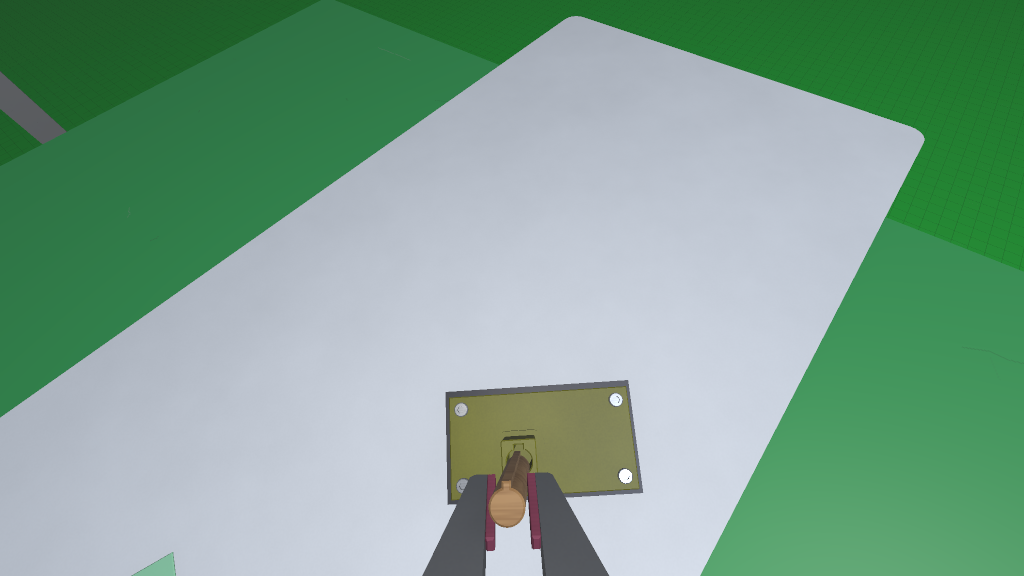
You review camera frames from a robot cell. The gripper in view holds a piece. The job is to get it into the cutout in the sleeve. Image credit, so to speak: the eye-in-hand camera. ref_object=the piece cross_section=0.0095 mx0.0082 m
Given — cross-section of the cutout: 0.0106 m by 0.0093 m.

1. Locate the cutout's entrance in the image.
[519, 462]
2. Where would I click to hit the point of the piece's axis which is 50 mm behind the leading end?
[508, 501]
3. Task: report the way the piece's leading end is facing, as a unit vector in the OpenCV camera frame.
[0.06, 0.25, 0.97]
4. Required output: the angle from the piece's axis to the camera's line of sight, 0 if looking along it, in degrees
9°
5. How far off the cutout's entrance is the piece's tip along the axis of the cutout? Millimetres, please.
Hard to tell from nearly end-on: roughly 0 to 12 mm. A look from the side would help.
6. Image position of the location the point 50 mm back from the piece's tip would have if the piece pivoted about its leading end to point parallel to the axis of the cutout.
[512, 495]
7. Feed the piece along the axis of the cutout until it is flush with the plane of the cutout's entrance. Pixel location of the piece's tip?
[518, 464]
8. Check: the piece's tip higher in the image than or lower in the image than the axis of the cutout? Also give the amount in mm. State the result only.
Lower, 0.8 mm
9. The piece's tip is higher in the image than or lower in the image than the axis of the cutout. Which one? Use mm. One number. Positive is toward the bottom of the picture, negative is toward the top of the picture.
0.8
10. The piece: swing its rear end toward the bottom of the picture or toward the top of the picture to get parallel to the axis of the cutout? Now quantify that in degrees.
Up, 1°
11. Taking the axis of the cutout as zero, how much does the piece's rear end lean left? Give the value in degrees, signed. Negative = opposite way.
1
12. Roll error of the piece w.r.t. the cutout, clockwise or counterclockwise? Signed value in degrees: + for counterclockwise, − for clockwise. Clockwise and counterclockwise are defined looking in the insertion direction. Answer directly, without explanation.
-2
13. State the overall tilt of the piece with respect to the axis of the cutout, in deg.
2°
